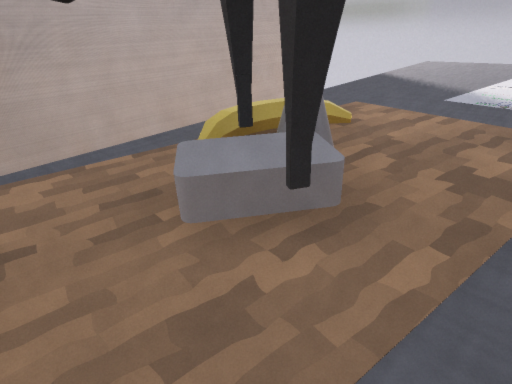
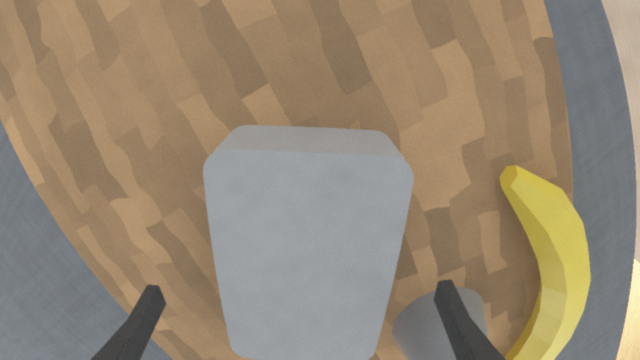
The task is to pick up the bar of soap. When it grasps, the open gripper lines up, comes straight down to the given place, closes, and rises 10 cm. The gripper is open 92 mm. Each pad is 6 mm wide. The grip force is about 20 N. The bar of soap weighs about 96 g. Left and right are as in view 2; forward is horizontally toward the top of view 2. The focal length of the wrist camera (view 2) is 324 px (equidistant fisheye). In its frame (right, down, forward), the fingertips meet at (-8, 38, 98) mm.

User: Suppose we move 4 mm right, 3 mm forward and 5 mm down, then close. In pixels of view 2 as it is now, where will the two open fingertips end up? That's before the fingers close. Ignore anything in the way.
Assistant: (175, 279) and (441, 273)

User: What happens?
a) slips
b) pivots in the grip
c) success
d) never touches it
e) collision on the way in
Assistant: c

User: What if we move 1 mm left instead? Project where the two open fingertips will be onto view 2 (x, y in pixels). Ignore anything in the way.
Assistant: (161, 294) and (432, 290)
